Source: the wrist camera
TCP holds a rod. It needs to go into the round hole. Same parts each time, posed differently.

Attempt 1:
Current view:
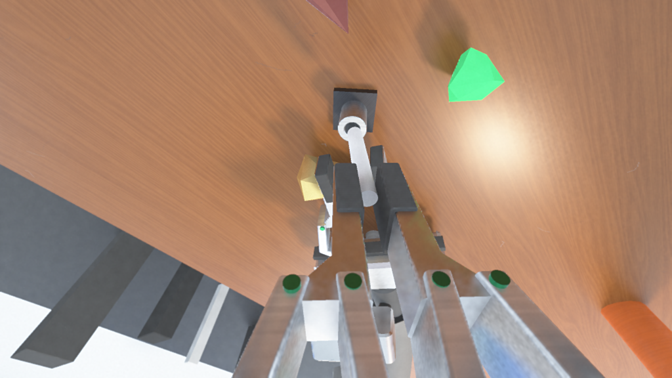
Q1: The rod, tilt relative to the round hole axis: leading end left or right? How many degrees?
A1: 7° left
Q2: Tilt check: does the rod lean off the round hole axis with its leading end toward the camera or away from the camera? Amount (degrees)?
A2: 6° away
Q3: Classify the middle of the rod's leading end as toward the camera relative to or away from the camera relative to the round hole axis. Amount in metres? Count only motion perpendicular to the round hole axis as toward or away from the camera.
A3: 0.0074 m toward
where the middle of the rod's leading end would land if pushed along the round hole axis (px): (355, 120)
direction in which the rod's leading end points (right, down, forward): [-0.03, -0.60, 0.80]

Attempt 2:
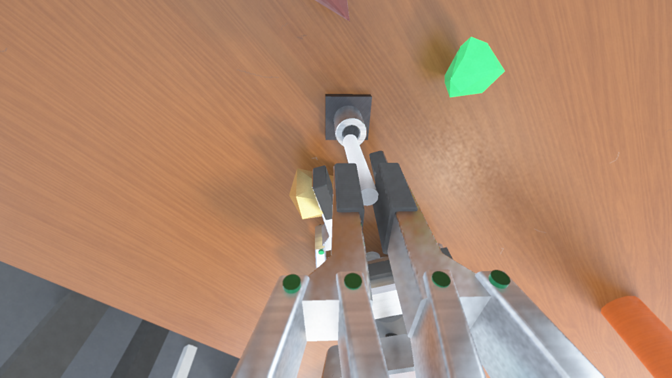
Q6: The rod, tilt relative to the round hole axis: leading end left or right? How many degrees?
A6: 2° left
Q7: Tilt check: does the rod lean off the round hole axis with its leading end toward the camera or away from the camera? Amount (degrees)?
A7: 3° away
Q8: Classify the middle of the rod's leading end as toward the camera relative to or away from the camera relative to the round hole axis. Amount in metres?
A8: 0.0034 m away
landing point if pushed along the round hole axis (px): (349, 139)
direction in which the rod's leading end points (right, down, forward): [-0.08, -0.53, 0.85]

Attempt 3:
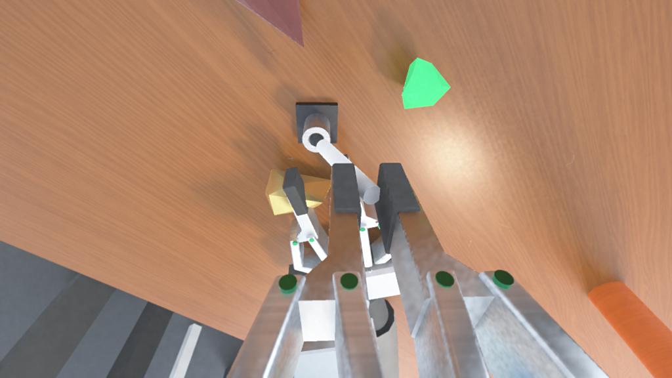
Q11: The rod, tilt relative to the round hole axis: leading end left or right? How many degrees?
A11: 19° left
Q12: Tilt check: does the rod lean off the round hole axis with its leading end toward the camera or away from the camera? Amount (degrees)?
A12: 9° away
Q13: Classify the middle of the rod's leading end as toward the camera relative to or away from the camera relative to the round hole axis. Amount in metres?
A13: 0.0077 m toward
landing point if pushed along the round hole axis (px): (323, 130)
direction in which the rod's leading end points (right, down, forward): [-0.37, -0.46, 0.81]

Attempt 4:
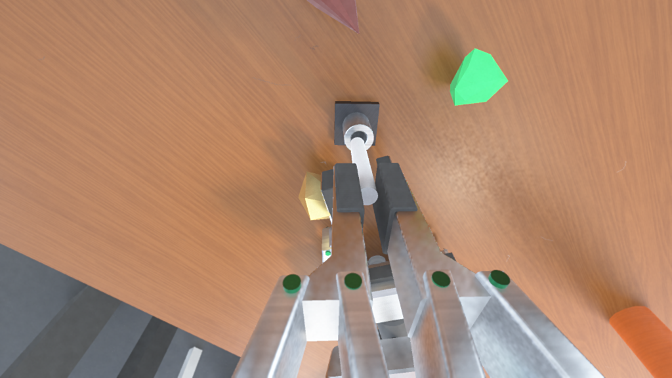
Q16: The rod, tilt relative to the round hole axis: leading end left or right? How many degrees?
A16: 0°
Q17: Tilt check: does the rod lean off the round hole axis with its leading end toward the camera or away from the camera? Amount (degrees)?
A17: 4° away
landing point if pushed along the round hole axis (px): (356, 139)
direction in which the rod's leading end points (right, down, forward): [0.00, -0.50, 0.87]
